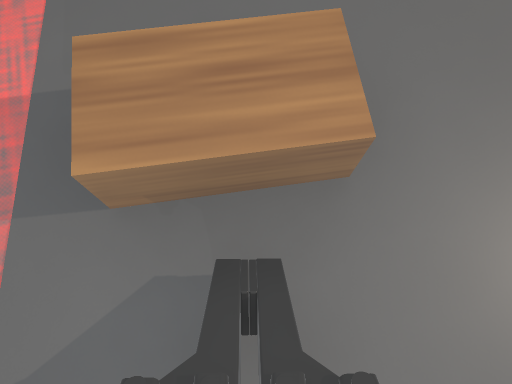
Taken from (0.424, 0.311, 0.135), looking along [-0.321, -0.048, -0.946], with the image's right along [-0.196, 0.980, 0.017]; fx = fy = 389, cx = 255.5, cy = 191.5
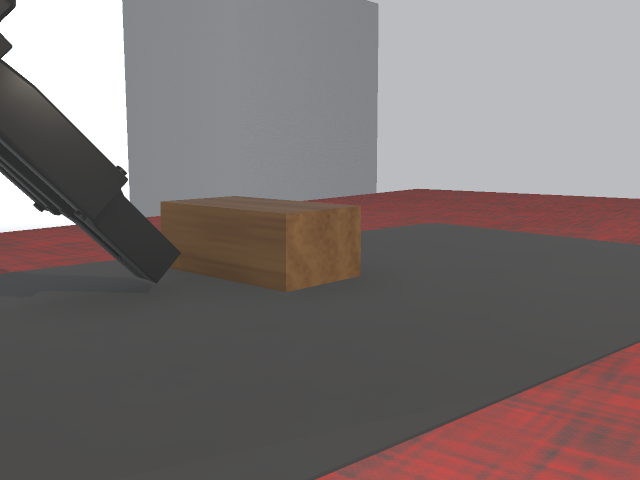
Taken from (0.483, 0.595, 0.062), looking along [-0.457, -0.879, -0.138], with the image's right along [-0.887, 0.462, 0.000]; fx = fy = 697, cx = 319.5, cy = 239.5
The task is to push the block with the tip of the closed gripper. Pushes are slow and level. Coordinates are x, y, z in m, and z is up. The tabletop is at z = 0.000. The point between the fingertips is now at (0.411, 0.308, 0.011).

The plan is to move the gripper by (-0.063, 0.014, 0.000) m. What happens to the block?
It slides, and turns counterclockwise by about 30° (seen from above).
